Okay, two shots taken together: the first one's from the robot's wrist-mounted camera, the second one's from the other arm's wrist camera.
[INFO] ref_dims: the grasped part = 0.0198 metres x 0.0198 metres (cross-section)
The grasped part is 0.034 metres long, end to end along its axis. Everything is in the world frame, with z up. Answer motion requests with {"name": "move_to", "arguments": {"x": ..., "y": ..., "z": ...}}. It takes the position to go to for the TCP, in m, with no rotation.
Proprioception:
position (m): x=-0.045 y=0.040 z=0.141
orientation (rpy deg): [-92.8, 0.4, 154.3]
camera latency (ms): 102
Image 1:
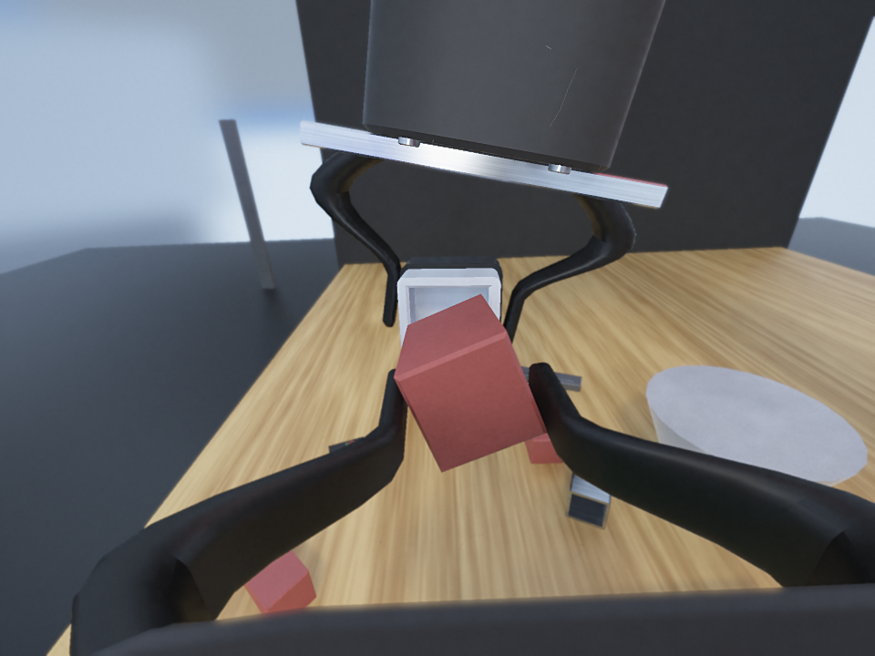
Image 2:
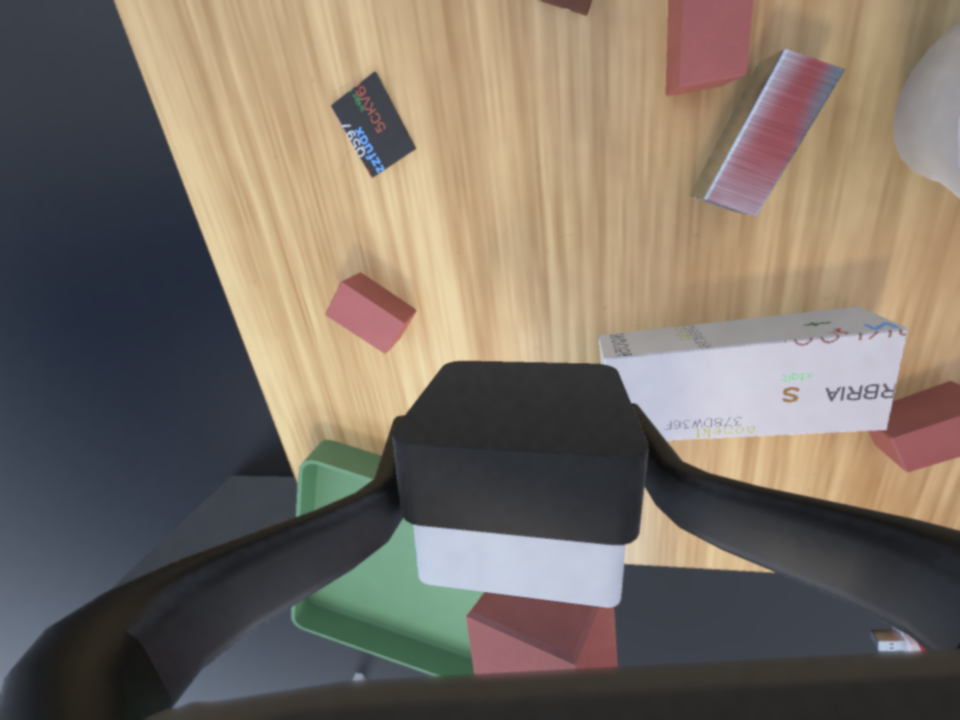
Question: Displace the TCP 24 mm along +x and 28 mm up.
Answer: {"name": "move_to", "arguments": {"x": -0.021, "y": 0.040, "z": 0.169}}
